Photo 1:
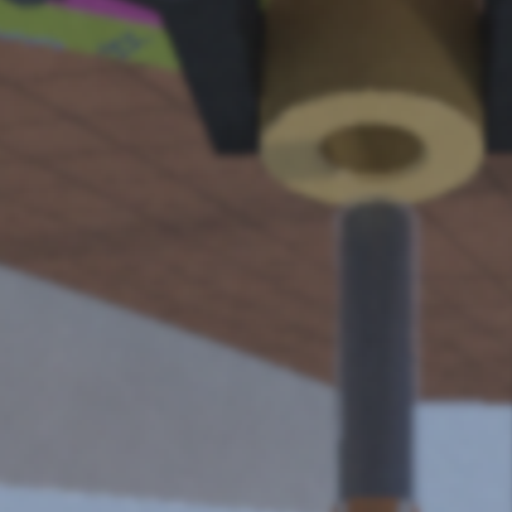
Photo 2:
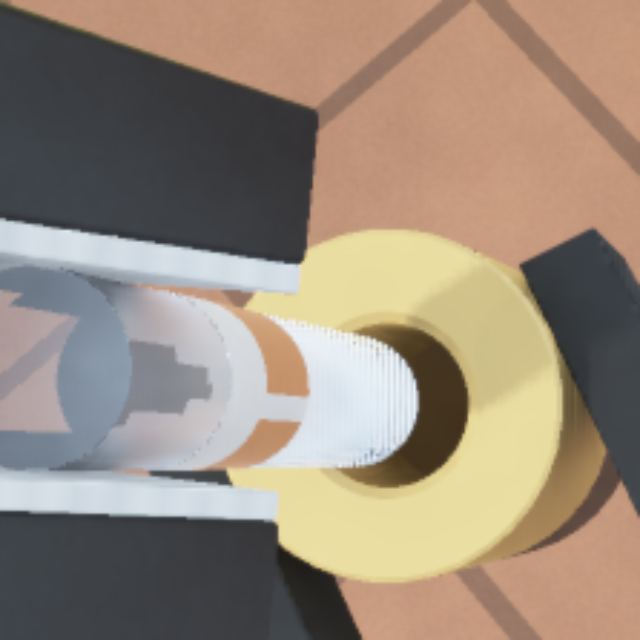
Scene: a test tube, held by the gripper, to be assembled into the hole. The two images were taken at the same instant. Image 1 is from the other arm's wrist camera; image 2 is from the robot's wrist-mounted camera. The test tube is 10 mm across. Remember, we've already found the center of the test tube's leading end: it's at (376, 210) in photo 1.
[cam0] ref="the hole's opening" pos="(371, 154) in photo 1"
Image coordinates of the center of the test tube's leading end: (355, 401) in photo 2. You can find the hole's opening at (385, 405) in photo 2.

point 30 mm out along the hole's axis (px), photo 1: (370, 368)
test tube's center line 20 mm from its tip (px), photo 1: (375, 355)
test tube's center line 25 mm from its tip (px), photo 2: (282, 394)
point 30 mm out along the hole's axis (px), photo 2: (303, 397)
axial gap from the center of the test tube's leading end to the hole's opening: 8.1 mm
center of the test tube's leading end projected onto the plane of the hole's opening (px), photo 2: (376, 403)
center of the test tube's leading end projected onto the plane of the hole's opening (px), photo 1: (376, 155)
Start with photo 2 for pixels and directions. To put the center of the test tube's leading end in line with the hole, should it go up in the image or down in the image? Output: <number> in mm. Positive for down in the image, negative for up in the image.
0.1
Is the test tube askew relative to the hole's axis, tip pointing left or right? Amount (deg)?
0°
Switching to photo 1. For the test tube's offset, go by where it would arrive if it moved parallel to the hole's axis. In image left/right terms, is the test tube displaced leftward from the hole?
No
